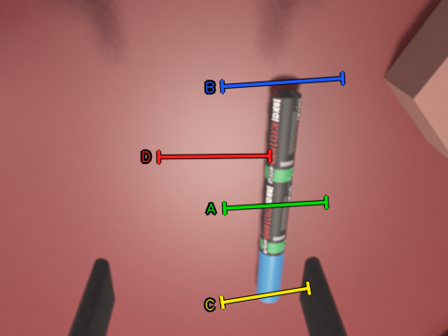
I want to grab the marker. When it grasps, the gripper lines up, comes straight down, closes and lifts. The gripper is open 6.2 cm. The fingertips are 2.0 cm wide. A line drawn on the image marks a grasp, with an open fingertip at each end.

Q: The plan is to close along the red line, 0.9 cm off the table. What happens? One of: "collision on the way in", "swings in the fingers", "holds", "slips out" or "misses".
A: collision on the way in
